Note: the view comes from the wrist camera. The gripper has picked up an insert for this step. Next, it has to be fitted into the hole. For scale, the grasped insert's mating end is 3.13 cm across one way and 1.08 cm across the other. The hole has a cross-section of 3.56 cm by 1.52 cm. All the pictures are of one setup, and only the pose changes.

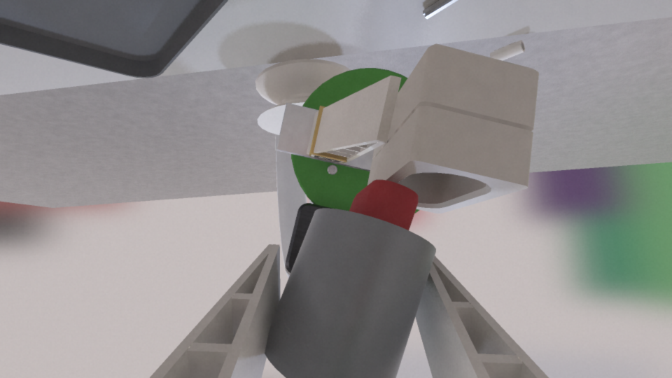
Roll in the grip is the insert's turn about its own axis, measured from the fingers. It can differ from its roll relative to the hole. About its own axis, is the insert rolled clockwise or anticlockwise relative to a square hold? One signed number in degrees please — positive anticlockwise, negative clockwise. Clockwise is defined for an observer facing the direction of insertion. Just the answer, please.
-8
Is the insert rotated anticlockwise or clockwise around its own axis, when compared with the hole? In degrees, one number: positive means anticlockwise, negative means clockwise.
-1
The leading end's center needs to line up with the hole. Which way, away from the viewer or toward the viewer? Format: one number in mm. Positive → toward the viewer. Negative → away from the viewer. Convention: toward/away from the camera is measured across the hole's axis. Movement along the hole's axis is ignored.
2.1
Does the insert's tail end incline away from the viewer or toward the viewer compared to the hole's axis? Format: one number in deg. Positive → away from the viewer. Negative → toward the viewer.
-2
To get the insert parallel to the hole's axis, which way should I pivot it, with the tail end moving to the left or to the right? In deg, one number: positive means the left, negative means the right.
-9
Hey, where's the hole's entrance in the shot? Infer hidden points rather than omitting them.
(428, 193)
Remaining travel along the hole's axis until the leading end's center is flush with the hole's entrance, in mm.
1.9 mm

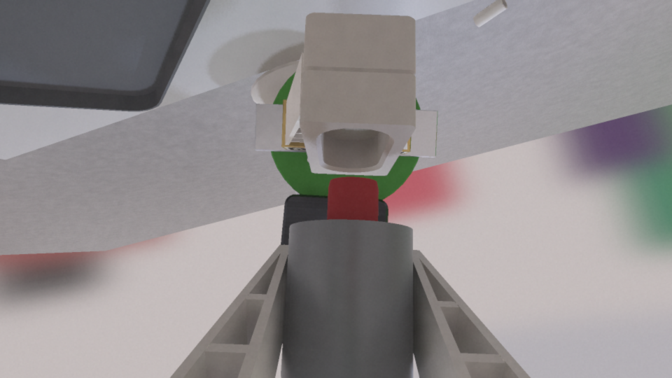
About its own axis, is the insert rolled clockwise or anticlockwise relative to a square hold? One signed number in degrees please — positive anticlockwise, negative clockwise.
0
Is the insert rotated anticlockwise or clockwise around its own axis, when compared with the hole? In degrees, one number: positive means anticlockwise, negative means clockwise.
0
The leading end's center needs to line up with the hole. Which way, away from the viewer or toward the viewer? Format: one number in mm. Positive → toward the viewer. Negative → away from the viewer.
0.0
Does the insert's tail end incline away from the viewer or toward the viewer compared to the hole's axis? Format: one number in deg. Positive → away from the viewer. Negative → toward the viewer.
0
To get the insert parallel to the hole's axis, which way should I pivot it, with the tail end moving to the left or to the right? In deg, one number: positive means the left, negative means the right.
0
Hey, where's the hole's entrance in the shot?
(352, 154)
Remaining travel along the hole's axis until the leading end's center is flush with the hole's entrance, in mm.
9.0 mm
